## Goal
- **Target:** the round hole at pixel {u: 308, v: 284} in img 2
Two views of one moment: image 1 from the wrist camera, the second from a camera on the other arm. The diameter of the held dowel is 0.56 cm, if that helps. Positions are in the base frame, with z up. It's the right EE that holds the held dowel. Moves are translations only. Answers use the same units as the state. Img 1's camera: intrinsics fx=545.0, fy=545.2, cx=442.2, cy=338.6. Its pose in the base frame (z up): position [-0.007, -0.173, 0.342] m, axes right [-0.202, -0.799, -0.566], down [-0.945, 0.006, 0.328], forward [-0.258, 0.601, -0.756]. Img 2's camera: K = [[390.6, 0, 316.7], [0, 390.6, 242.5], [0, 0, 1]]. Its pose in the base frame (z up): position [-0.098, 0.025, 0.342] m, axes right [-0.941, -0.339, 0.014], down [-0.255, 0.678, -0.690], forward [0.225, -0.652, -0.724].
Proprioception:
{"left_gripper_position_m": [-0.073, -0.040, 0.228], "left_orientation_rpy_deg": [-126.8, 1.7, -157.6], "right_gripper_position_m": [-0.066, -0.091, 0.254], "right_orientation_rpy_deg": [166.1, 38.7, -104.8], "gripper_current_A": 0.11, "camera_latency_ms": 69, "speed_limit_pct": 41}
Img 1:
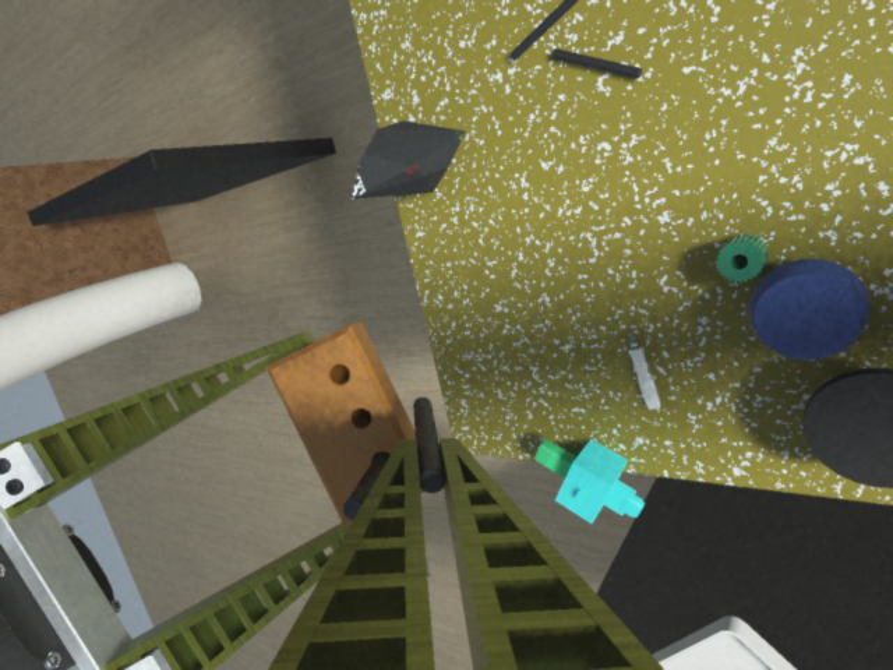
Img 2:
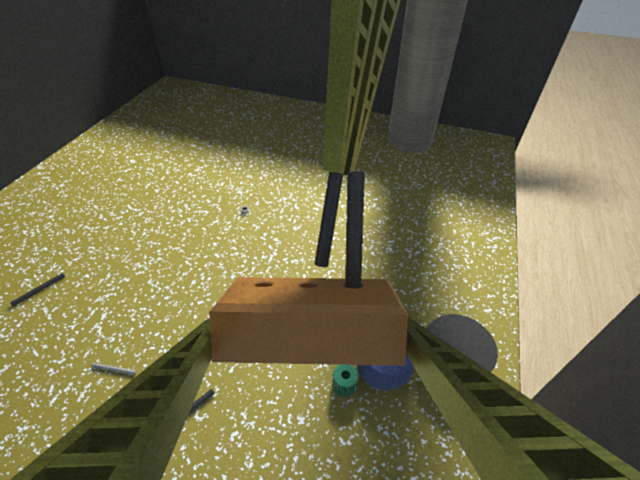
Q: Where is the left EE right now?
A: [-0.073, -0.040, 0.228]
